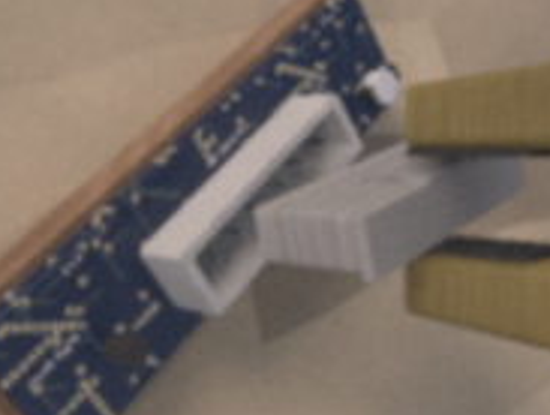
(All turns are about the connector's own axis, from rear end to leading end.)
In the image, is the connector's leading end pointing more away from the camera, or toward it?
Away
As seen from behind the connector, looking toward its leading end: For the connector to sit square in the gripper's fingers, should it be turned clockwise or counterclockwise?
Clockwise
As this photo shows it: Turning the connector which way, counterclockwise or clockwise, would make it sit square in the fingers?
Clockwise
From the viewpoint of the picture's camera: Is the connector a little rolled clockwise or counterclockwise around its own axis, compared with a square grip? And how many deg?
Counterclockwise, 15°
